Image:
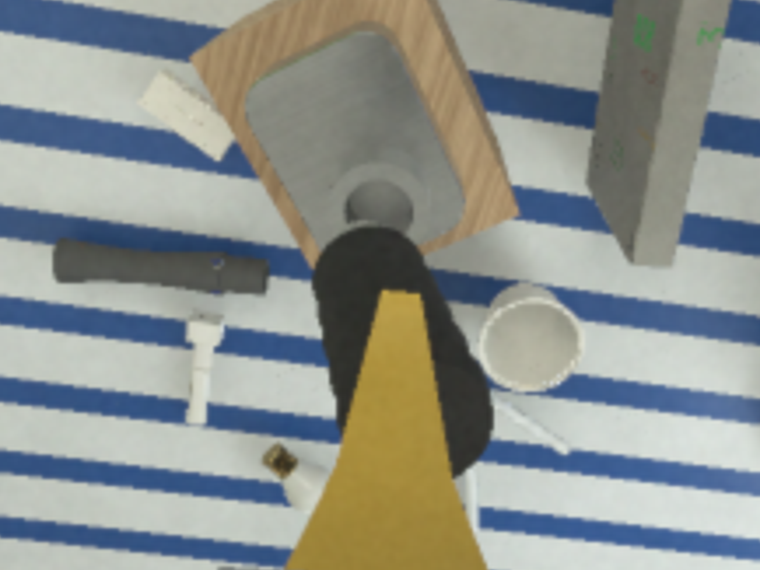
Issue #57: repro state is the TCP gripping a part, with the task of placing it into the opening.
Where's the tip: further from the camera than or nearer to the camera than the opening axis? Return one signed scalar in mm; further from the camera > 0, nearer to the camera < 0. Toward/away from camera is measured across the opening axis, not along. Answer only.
-8.5

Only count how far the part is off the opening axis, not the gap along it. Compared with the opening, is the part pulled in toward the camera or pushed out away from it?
Pulled in

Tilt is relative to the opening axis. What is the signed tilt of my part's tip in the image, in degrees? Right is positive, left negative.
-10.3°

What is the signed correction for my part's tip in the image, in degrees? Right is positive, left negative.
10.3°

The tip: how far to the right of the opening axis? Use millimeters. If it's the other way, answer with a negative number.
-2.7

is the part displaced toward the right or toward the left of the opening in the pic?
toward the left

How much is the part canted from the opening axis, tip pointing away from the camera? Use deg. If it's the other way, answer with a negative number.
+3.7

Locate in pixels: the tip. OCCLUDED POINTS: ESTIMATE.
(362, 256)

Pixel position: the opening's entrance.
(378, 212)

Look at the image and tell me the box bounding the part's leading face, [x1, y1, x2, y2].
[325, 221, 397, 289]

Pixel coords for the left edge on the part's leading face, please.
(325, 252)

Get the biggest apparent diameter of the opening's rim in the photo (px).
70 px

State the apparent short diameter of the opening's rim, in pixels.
65 px

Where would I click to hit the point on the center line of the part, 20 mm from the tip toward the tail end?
(373, 290)

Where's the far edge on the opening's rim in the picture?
(374, 244)

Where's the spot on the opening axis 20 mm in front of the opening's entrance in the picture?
(375, 238)

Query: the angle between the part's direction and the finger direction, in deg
11.0°

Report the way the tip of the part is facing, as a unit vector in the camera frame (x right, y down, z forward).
[-0.21, -0.43, 0.88]

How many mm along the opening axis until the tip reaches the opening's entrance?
Can't tell exactly from this far: about 31 to 56 mm. A closer look would settle it.

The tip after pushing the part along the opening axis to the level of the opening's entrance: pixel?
(373, 183)

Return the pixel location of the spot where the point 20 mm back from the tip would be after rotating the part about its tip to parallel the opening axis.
(356, 293)

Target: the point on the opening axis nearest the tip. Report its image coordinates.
(368, 290)
